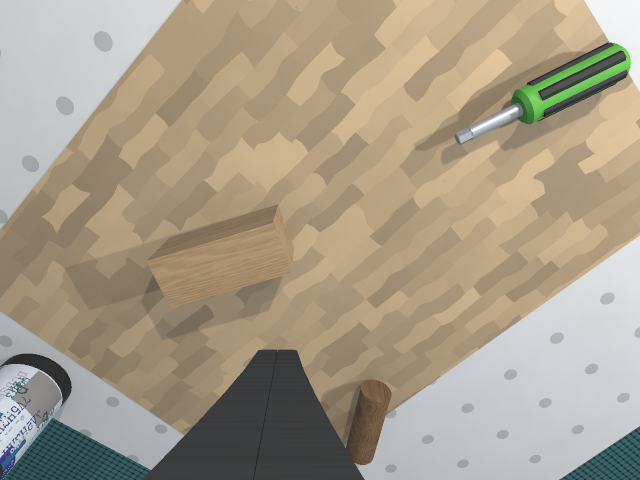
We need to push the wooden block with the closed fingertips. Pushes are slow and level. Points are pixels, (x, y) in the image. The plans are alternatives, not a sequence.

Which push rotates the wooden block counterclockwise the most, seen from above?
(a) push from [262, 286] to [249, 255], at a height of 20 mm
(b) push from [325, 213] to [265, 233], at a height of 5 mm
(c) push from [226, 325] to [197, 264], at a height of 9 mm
(a)

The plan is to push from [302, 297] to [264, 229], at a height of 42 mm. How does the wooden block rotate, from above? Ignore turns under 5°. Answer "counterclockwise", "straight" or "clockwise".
counterclockwise

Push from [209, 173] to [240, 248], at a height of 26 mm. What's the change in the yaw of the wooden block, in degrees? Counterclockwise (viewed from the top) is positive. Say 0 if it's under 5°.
-23

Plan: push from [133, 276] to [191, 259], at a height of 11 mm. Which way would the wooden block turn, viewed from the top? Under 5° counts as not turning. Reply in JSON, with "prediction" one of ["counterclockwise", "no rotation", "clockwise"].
{"prediction": "no rotation"}

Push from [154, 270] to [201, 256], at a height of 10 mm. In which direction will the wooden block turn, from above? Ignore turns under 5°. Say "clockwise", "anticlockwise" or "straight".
straight

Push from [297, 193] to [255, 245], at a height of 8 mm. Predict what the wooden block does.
It slides, and turns clockwise by about 30° (seen from above).

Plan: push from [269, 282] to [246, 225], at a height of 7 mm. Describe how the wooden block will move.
It slides, and turns counterclockwise by about 40° (seen from above).

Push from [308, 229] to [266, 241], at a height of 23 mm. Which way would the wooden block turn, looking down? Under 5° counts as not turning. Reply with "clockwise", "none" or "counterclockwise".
none
